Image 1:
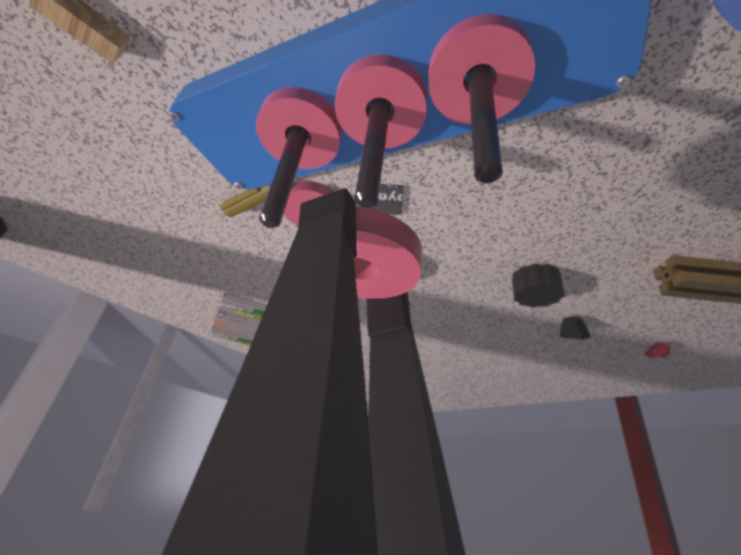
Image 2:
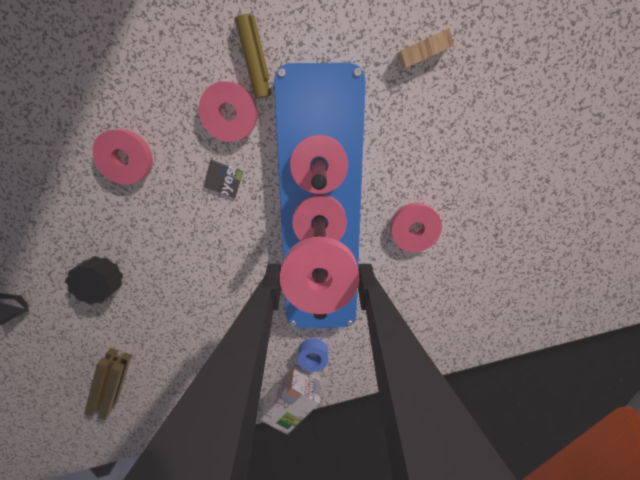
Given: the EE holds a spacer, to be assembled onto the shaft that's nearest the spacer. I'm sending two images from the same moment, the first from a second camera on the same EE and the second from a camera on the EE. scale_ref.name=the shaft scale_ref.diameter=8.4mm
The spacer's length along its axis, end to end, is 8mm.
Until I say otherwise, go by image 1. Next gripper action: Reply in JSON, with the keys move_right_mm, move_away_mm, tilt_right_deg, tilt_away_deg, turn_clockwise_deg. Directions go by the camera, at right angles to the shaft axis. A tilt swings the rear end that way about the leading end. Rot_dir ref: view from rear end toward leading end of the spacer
{"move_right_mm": -0.8, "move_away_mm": 0.5, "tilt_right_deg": 2, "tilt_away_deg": -2, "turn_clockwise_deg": 0}
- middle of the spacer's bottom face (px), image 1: x=361, y=246
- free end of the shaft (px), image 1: x=365, y=203
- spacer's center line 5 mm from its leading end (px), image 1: x=358, y=259
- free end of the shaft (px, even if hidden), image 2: x=319, y=254
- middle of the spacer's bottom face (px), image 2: x=319, y=272
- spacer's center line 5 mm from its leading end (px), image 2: x=319, y=276
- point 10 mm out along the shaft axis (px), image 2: x=319, y=262
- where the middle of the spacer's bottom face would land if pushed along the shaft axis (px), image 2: x=319, y=256
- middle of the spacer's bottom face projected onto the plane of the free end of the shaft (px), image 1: x=367, y=203
